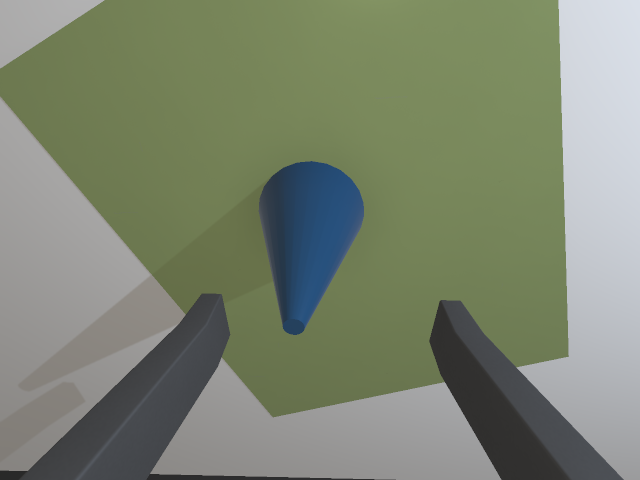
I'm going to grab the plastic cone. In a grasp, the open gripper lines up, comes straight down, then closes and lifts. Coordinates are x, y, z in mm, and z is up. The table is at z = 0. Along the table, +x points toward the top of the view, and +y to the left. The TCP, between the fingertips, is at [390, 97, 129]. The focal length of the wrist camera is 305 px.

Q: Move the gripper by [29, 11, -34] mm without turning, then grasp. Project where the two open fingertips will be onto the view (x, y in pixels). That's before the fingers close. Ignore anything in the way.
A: [215, 214] and [400, 218]

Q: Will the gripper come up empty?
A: Yes.

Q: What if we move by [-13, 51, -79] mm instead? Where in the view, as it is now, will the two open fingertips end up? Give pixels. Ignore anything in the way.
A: [190, 241] and [317, 244]

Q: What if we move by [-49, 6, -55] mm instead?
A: [255, 310] and [386, 314]

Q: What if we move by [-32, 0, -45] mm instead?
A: [258, 300] and [401, 304]

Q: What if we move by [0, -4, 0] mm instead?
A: [235, 315] and [444, 322]
